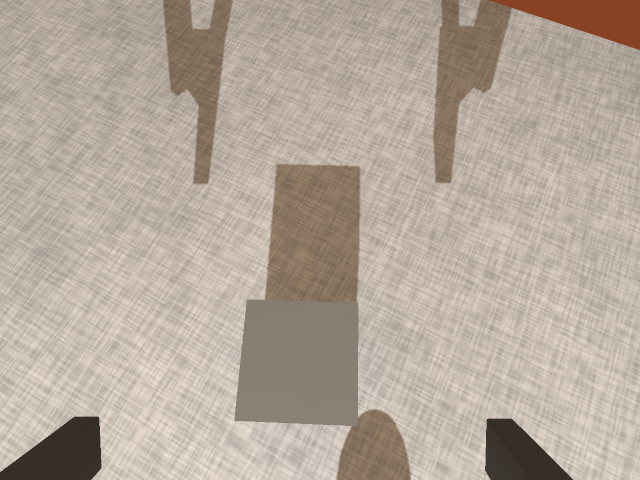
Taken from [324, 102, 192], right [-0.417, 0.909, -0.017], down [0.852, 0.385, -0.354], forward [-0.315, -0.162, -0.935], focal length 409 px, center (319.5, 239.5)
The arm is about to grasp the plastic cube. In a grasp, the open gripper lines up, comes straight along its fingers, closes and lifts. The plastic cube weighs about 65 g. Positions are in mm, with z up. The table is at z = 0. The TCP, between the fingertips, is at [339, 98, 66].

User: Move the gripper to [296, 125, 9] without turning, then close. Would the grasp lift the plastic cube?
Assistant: No.

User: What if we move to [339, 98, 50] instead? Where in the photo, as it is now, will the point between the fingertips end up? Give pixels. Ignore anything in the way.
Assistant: [295, 438]

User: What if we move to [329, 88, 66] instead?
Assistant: [276, 391]
